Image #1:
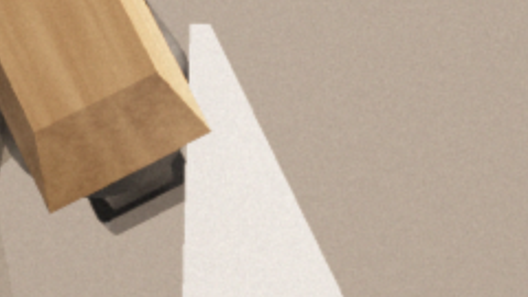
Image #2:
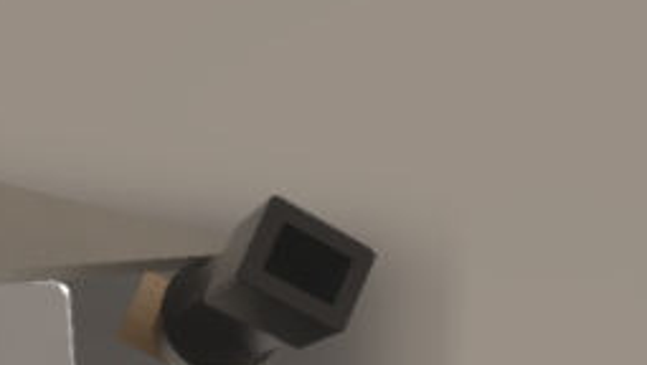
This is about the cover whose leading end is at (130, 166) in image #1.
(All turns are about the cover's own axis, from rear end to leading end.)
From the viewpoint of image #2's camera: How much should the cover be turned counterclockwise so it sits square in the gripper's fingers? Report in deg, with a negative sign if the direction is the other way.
27

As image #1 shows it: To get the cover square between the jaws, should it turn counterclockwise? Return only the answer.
no

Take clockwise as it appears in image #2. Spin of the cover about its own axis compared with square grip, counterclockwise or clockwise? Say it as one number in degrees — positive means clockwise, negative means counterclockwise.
27

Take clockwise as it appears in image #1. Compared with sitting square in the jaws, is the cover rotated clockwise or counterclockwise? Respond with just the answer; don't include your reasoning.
counterclockwise
